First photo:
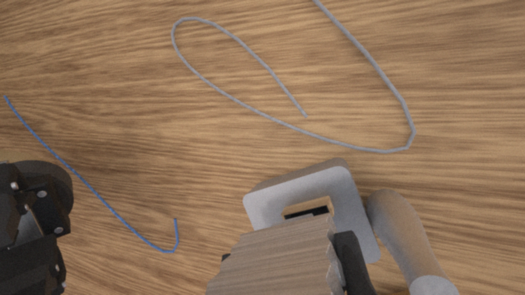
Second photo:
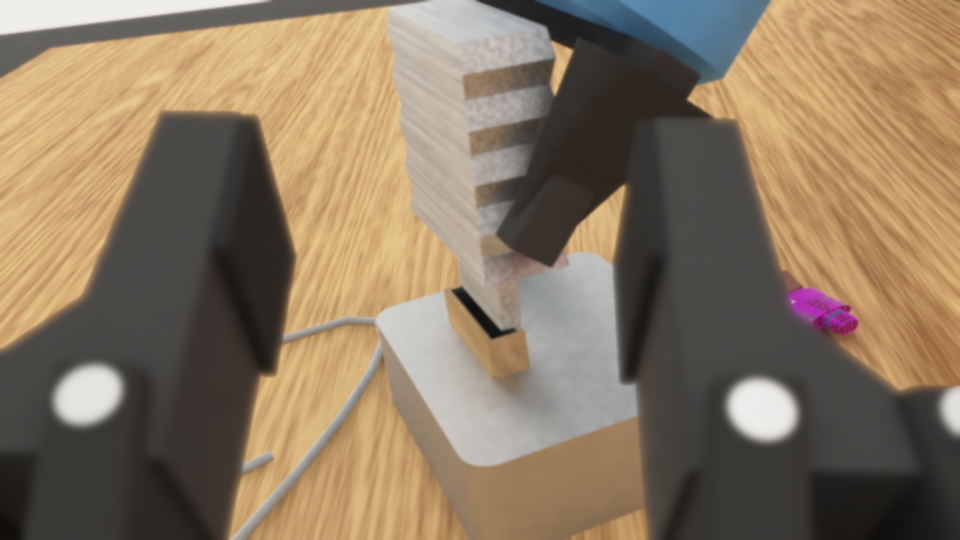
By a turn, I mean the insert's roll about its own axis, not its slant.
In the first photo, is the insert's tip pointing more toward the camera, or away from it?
away
